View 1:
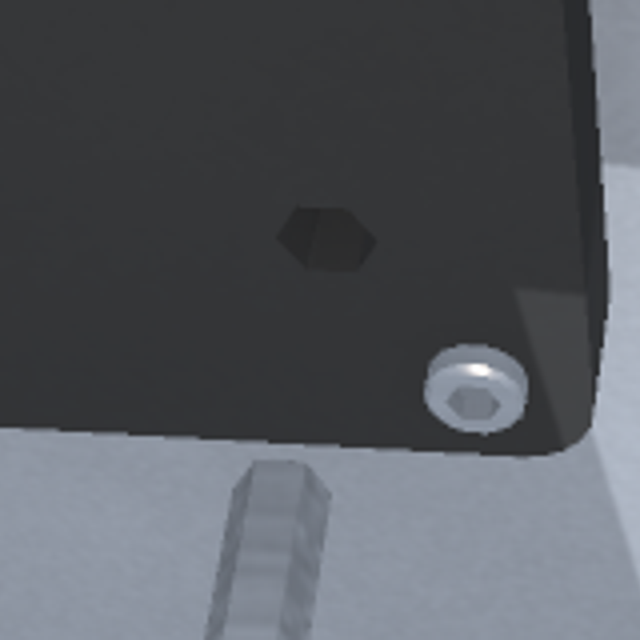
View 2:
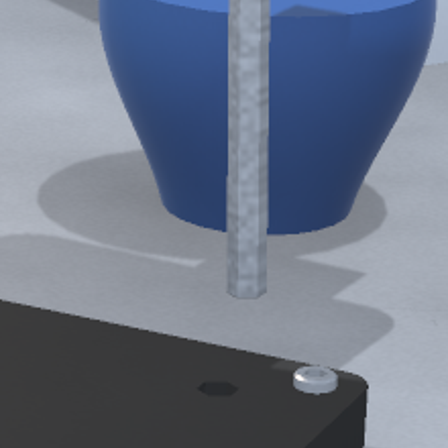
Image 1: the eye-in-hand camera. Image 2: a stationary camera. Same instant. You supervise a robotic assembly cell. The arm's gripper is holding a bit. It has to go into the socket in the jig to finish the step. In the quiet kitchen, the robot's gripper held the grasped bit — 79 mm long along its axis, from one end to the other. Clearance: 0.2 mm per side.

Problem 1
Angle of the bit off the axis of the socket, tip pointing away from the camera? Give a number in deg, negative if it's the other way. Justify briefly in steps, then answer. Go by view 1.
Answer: If it were straight, the bit would be seen about 52° from end-on
It's seen about 48° from end-on
Its back end leans 52 - 48 = 4° closer to the camera, so its tip points farther from the camera
So: 4
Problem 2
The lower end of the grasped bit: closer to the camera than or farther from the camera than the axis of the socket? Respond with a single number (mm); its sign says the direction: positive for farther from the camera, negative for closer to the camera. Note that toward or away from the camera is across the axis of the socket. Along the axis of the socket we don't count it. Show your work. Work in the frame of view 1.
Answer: View 1: tip at [283, 486], socket at [326, 239]
View 2: tip at [246, 294], socket at [217, 388]
Let g be the gap along the axis, d the offset away from view 1's camera, and s the offset to the right in view 1
s ≈ 0.6 mm
In view 1 it looks 10.8 mm out along the axis: 0.74 g + 0.67 d = 10.8
In view 2 it looks 10.5 mm out along the axis: 0.92 g - 0.24 d + 0.31 s = 10.5
Solving: g = 12.0 mm, d = 2.9 mm
So: 2.9
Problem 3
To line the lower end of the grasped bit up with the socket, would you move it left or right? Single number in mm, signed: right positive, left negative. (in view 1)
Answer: -0.6
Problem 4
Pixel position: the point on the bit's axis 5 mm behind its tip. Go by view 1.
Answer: [267, 574]
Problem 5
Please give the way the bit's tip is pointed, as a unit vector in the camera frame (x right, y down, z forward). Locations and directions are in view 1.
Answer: [0.06, -0.54, 0.84]
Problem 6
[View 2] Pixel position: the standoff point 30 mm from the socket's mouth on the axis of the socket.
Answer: [229, 132]
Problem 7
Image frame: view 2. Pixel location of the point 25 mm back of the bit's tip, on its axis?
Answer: [248, 69]
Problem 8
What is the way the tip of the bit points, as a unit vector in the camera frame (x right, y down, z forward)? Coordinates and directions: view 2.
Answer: [0.00, 0.95, 0.30]
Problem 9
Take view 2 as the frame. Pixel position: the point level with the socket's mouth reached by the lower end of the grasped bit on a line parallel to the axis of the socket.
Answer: [241, 394]
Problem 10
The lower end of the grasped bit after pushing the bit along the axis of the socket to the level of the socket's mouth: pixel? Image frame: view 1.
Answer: [330, 283]
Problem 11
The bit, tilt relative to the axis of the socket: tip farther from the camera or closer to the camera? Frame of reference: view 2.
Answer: closer
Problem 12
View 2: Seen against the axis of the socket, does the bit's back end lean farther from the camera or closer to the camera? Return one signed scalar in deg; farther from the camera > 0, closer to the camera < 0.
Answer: 5
